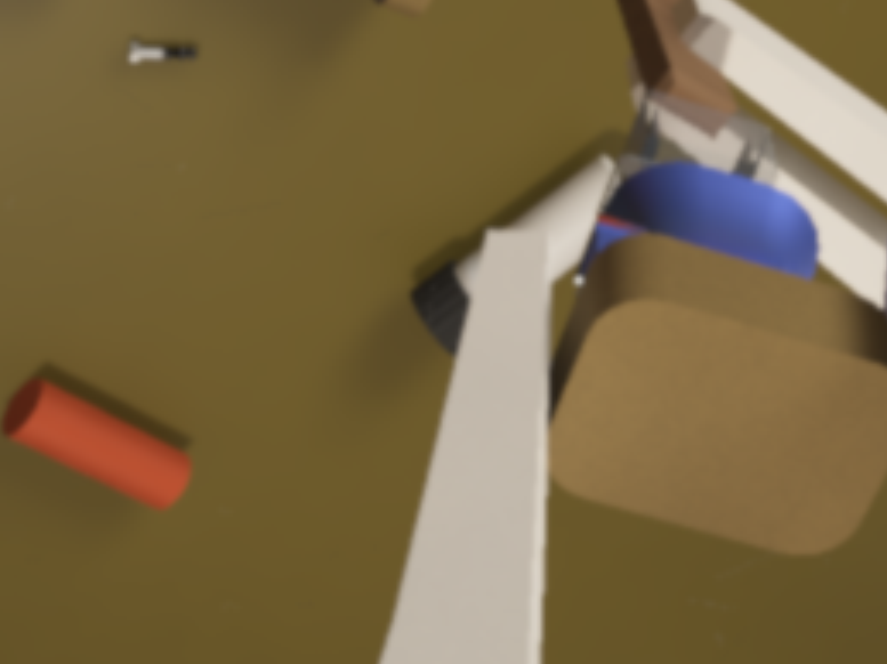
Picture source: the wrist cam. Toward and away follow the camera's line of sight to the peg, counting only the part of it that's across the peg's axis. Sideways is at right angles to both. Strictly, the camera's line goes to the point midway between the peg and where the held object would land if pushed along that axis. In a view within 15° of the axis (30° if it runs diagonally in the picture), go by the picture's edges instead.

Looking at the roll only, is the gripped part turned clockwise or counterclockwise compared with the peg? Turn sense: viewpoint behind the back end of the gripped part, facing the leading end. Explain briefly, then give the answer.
Across its leading end, its midline runs from [632, 123] to [754, 161]
Matched to the peg, that would run from [640, 109] to [745, 175]
So it's rolled about 16° counterclockwise
Answer: counterclockwise
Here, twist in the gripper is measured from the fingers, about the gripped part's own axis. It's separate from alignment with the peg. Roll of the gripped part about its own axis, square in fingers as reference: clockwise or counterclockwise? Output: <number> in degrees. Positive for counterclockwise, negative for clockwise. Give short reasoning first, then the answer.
Across its leading end, its midline runs from [632, 123] to [754, 161]
Square in the fingers, that would run from [628, 141] to [758, 143]
So it's rolled about 18° clockwise
Answer: -18
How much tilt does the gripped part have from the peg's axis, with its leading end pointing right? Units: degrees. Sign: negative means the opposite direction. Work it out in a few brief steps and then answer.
Leading end at [693, 142]
50 mm back along its center line: [726, 421]
If it were straight, that would be at [783, 393]
The difference has a component of 63.4 px left
At about 12.18 px/mm, that's 63.4 / 12.18 = 5.2 mm
Its back end leans asin(5.2 / 50) = 6° that way, so its leading end points right
Answer: 6
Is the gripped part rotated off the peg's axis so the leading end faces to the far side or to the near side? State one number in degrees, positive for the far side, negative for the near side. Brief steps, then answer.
If it were straight, the gripped part would be seen about 26° from end-on
It's seen about 28° from end-on
Its back end leans 28 - 26 = 2° to the far side, so its leading end points to the near side
Answer: -2
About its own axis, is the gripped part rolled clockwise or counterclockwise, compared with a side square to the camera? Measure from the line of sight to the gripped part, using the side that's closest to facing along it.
clockwise
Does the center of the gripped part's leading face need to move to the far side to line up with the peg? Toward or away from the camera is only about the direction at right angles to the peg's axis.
yes
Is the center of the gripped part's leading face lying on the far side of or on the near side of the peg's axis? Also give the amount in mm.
near side, 1.6 mm
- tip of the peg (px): [694, 107]
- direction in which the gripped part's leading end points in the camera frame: [0.02, -0.44, 0.90]
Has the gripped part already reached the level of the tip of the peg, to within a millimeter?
no
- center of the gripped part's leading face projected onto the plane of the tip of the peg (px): [678, 100]
